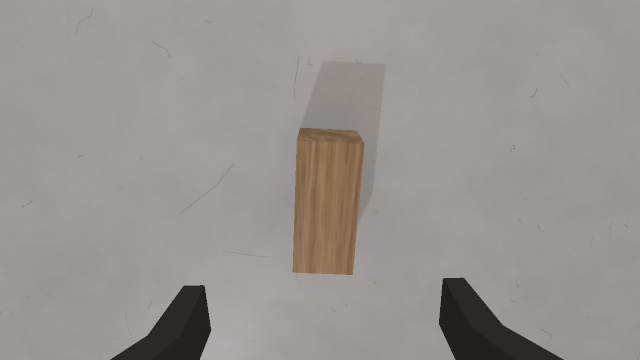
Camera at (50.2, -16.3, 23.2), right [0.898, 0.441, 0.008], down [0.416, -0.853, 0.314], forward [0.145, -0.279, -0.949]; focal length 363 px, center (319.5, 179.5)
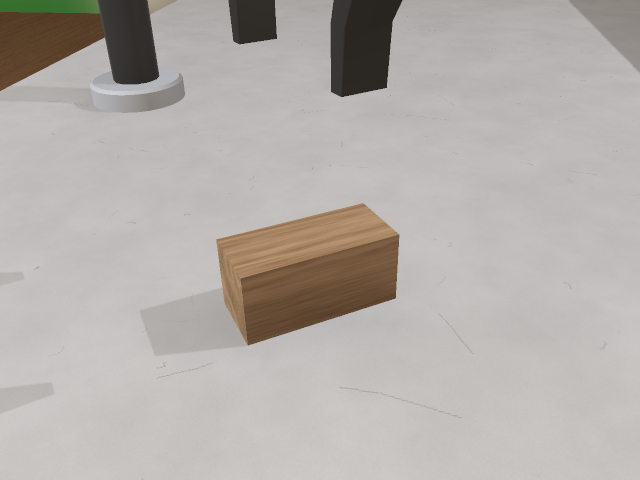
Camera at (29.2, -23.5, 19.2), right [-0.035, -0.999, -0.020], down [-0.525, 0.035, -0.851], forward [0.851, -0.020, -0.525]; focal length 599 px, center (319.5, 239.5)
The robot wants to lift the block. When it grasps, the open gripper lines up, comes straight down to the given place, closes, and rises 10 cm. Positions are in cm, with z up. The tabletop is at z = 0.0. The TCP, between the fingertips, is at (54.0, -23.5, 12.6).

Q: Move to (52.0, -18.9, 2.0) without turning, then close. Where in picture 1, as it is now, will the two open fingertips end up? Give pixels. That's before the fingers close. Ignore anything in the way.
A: (256, 118) and (395, 114)

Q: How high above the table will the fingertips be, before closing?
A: 2.0 cm

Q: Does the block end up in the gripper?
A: No.

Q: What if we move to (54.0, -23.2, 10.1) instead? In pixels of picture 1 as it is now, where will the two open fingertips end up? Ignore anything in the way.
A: (229, 264) and (426, 259)

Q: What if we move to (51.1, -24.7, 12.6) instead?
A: (118, 306) and (351, 299)
